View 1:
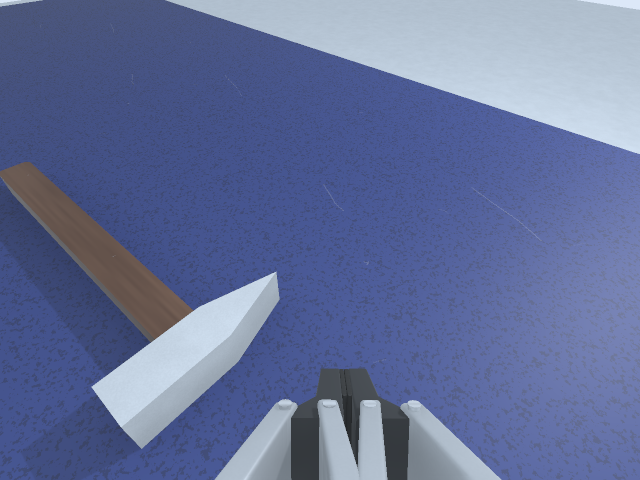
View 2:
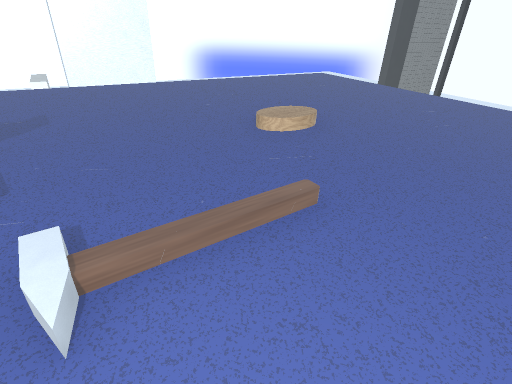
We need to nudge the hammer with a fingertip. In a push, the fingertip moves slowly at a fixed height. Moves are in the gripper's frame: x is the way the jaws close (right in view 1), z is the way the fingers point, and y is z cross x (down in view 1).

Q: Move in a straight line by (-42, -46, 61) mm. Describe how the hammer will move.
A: It slides, and turns counterclockwise by about 30° (seen from above).
